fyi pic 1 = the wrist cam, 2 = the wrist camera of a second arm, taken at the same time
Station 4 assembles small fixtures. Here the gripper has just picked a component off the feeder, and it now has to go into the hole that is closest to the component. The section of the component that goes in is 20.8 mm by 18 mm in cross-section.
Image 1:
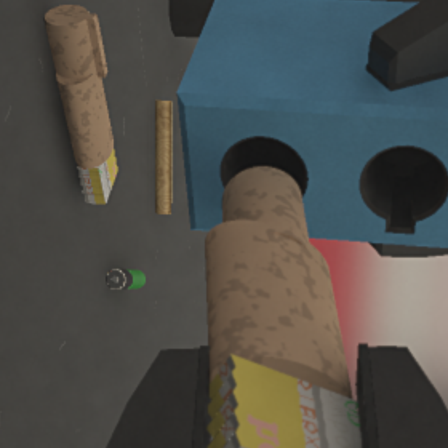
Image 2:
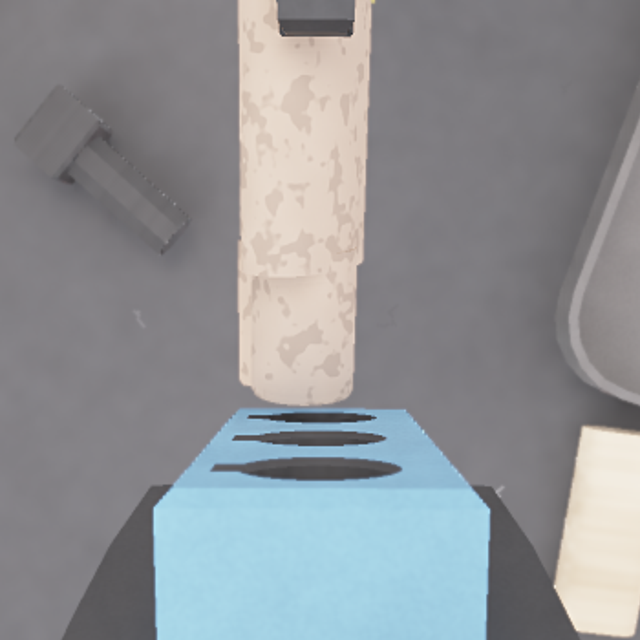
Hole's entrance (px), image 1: [263, 176]
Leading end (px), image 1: [261, 200]
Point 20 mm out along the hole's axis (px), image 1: [250, 229]
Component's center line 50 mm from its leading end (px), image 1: [278, 348]
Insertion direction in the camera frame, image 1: [0.12, -0.73, 0.68]
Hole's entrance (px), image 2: [320, 417]
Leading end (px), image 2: [302, 391]
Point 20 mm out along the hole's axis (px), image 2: [320, 303]
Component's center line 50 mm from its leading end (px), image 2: [306, 87]
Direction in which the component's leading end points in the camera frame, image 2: [-0.02, 0.92, 0.40]
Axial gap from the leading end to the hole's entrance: 5 mm
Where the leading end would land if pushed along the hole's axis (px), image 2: [302, 417]
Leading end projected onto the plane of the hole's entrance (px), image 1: [264, 188]

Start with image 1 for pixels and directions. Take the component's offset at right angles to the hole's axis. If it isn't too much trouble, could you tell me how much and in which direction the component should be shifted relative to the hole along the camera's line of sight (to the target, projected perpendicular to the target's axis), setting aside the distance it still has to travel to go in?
3 mm toward the camera

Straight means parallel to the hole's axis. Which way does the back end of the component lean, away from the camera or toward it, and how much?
Toward the camera, 4 degrees.

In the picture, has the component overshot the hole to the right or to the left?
It has overshot to the right.

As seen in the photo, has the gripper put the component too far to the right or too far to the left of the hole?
It has put it too far to the right.

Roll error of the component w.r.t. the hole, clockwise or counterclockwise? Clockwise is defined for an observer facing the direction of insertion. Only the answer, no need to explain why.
Clockwise

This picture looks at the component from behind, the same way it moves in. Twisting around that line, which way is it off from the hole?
Clockwise.

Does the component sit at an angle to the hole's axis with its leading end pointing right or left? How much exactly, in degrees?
Left, 11 degrees

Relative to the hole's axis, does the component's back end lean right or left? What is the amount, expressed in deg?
Right, 11 degrees
